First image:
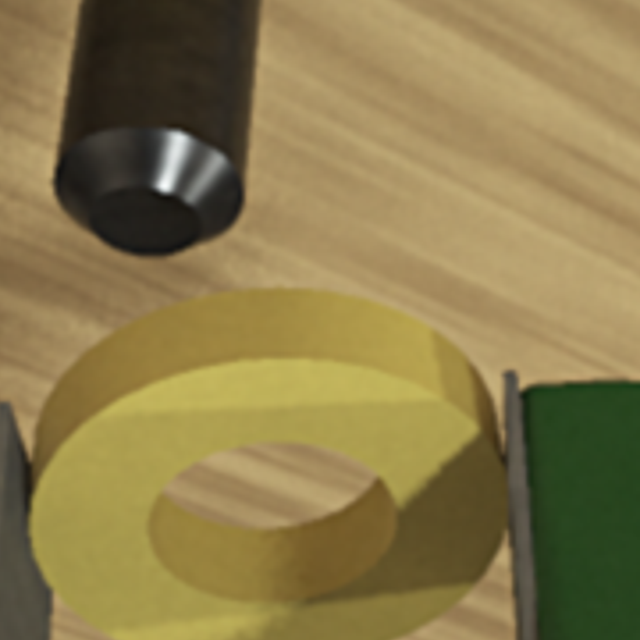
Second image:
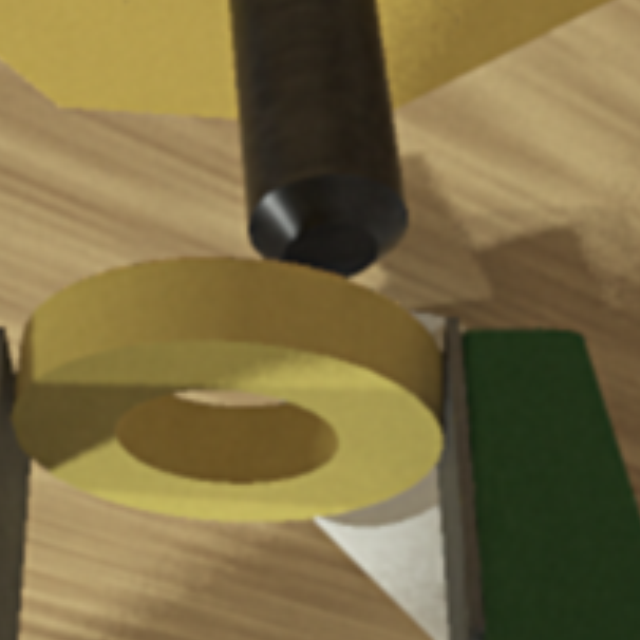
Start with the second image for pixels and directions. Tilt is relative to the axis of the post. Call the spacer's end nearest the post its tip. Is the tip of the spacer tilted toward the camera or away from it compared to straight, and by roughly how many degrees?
Toward the camera, 7.6°
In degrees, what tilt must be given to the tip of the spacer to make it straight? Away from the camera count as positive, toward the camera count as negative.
+7.6°
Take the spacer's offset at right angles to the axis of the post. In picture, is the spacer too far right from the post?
No
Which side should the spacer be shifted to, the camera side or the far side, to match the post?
The far side, 5.1 mm.
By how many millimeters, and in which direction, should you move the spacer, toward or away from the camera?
5.1 mm away from the camera
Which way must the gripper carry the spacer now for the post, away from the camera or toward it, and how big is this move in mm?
Away from the camera, 5.1 mm.
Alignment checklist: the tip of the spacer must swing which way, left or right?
left
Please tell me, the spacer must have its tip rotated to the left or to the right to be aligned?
To the left.
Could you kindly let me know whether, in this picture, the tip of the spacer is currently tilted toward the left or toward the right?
The tip is tilted toward the right.
